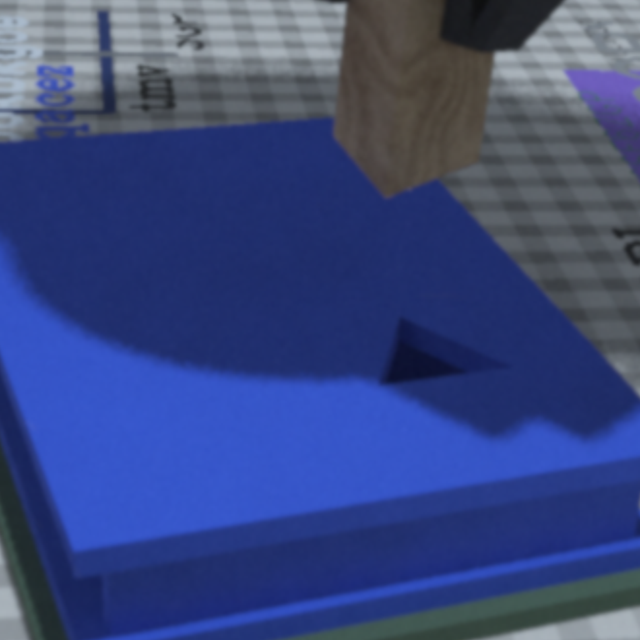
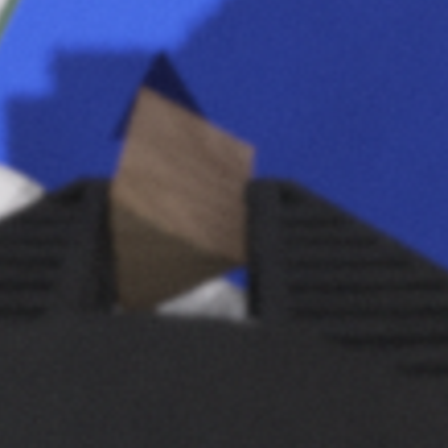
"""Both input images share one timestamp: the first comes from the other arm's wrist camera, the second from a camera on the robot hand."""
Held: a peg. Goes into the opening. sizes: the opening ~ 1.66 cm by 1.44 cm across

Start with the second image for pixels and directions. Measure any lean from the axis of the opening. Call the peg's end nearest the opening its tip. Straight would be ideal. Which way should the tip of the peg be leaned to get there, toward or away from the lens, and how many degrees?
Away from the lens, 3°
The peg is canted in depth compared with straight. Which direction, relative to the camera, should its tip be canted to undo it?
Away from the camera
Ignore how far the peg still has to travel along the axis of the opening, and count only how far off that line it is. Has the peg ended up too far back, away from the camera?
No
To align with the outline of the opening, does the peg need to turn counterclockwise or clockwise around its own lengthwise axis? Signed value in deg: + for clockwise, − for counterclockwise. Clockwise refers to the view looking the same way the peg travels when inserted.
29
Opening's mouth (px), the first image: (430, 355)
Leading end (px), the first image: (398, 167)
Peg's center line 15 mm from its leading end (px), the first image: (415, 28)
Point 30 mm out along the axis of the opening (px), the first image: (454, 107)
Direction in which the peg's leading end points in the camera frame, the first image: [-0.13, 0.81, 0.57]
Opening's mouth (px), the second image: (163, 109)
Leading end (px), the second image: (180, 145)
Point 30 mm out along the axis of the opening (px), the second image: (146, 194)
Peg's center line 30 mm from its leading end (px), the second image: (157, 264)
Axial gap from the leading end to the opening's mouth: 23.0 mm
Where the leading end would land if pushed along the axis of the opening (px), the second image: (189, 85)
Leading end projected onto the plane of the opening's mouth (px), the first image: (384, 354)
